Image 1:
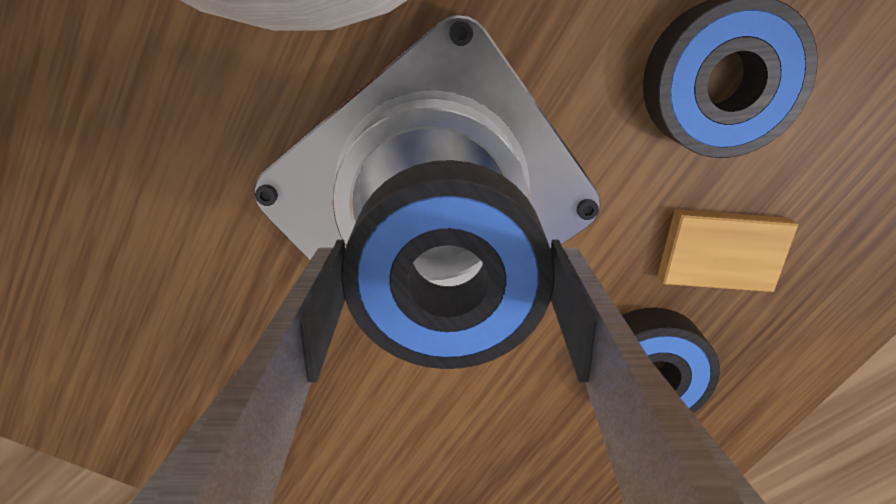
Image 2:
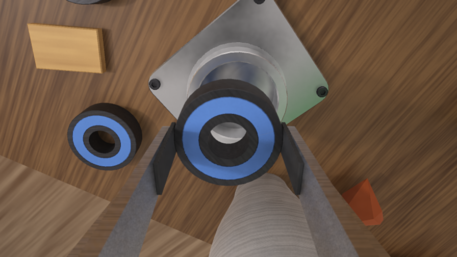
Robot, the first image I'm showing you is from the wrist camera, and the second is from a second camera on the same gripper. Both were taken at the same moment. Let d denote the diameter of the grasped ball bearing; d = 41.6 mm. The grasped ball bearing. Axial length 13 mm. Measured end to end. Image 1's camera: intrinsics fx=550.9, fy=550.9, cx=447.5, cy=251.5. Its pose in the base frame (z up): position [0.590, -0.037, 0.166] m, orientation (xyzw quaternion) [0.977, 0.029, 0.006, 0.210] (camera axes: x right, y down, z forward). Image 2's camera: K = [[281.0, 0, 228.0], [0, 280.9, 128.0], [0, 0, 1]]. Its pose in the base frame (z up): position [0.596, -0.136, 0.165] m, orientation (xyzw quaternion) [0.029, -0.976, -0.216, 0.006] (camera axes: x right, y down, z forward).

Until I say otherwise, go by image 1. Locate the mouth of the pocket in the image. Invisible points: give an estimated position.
(430,208)
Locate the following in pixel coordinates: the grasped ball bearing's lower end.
(448,253)
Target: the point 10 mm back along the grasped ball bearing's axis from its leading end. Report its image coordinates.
(447,274)
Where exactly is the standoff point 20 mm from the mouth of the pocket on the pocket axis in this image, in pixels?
(428,237)
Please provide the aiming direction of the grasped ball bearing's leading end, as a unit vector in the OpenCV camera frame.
[0.00, -0.42, 0.91]
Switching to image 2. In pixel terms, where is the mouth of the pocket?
(237,102)
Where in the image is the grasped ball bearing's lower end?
(228,127)
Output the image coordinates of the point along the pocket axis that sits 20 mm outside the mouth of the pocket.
(238,117)
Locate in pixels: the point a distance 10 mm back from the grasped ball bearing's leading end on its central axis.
(228,137)
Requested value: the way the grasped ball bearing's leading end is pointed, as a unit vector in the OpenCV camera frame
[0.00, -0.42, 0.91]
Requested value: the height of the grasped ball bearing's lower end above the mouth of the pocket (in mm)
30 mm
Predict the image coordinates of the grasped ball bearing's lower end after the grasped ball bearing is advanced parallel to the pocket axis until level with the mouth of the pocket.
(228,103)
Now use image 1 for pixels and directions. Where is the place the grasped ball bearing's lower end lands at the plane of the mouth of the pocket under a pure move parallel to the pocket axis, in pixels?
(448,207)
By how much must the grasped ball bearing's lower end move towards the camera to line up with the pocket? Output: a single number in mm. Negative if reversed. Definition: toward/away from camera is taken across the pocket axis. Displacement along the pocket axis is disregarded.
0
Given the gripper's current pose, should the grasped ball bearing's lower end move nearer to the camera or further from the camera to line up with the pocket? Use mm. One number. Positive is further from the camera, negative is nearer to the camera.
0
